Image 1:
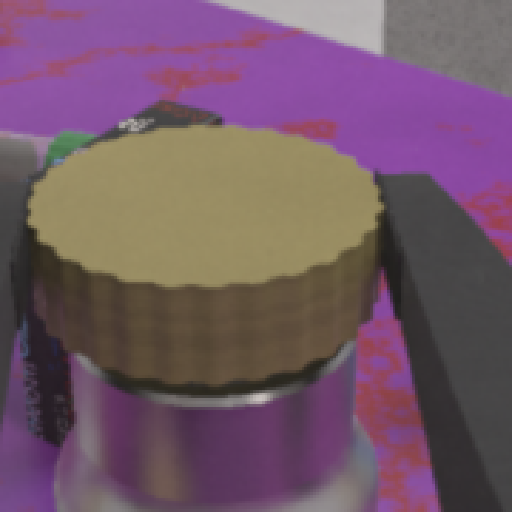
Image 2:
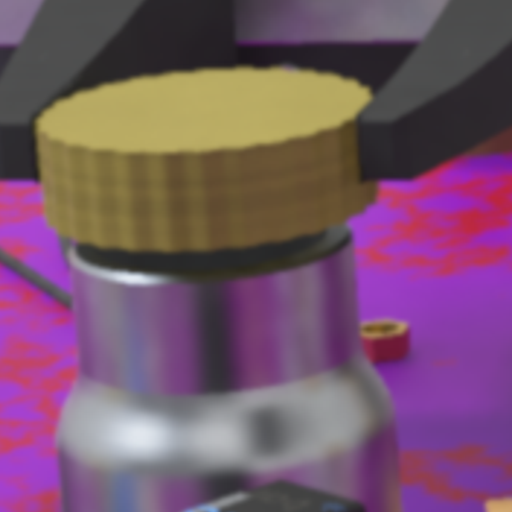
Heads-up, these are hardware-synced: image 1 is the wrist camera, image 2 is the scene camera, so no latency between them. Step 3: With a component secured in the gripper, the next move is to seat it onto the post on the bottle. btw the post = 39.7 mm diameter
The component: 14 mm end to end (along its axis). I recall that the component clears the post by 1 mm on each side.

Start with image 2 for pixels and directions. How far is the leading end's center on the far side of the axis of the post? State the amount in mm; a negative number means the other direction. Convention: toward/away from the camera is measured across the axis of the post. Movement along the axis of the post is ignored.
-0.4
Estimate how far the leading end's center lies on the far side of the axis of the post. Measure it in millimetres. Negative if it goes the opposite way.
-0.4
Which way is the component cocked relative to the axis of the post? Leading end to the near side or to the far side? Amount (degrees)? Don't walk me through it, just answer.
0.0 deg
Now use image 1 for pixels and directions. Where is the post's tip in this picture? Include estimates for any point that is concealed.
(212, 318)
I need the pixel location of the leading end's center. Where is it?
(207, 287)
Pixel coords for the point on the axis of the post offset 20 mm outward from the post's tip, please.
(209, 187)
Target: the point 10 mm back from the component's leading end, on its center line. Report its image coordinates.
(205, 221)
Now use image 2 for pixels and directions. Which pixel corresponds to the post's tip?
(211, 238)
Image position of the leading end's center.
(212, 204)
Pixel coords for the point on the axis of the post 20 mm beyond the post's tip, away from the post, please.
(199, 98)
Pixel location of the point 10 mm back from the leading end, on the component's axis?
(207, 134)
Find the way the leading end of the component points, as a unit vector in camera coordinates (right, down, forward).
[0.05, 0.96, 0.27]
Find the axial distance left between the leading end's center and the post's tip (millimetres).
4.8
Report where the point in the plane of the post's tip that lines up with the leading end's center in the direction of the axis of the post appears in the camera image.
(215, 238)
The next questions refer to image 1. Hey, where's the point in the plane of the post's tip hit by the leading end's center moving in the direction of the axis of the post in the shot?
(207, 317)
